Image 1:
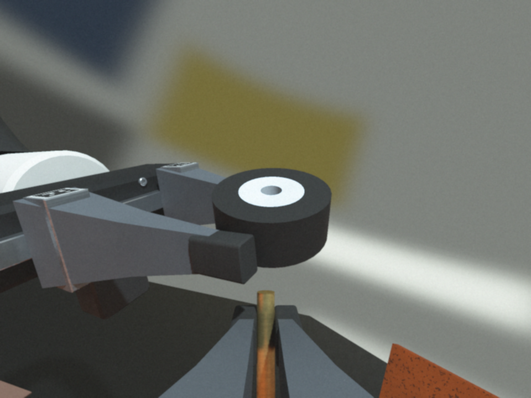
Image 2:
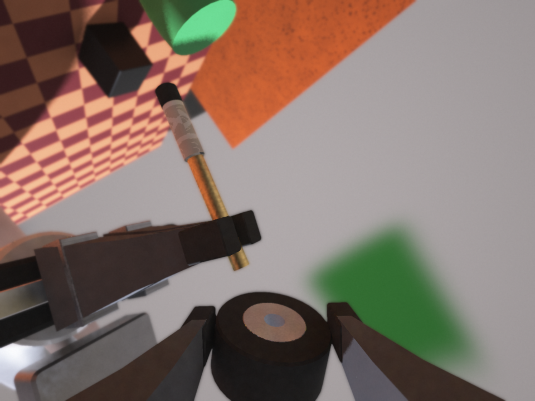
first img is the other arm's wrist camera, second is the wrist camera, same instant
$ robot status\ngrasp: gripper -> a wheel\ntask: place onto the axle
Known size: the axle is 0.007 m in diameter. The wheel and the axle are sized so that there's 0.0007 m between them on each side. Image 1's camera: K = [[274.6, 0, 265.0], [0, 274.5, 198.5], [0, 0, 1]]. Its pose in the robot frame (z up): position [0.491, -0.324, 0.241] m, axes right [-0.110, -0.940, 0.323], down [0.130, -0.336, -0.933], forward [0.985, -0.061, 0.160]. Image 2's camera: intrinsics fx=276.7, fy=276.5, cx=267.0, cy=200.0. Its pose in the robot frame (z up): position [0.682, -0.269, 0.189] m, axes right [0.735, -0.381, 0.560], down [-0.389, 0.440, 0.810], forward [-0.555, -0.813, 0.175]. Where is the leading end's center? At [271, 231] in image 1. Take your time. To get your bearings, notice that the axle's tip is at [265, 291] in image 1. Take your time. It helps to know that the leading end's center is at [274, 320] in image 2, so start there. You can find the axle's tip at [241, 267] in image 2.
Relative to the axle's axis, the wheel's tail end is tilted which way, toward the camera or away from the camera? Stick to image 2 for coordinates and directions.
away

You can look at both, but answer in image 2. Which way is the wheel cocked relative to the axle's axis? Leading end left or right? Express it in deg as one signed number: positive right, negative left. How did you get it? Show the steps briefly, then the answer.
Leading end at [274, 320]
10 mm back along its center line: [270, 342]
If it were straight, that would be at [285, 344]
The difference has a component of 12.6 px left
At about 2.59 px/mm, that's 12.6 / 2.59 = 4.9 mm
Its tail end leans asin(4.9 / 10) = 29° that way, so its leading end points right
Answer: 29

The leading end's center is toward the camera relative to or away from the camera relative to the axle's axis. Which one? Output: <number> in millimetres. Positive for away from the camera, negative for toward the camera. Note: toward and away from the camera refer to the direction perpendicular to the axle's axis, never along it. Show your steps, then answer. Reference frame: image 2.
Image 2: leading end at [274, 320], axle at [241, 267]
Image 1: leading end at [271, 231], axle at [265, 291]
Let g be the gap along the axis, d the offset away from image 2's camera, and s the offset to the right in image 2
s ≈ 3.7 mm
In image 2 it looks 23.7 mm out along the axis: 1.0 g - 0.08 d = 23.7
In image 1 it looks 2.5 mm across the axis (right is positive): 0.8 d + 0.6 s = 2.5
Solving: g = 23.7 mm, d = 0.3 mm
Answer: 0.3
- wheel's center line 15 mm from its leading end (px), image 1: [271, 200]
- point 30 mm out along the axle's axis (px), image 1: [265, 216]
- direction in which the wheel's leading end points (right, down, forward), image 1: [0.02, 0.88, 0.48]
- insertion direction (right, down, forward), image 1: [0.00, 0.99, -0.13]
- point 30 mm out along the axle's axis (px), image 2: [272, 340]
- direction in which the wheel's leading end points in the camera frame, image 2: [0.15, -0.97, -0.17]
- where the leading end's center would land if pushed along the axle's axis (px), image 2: [250, 263]
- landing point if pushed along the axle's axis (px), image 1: [272, 290]
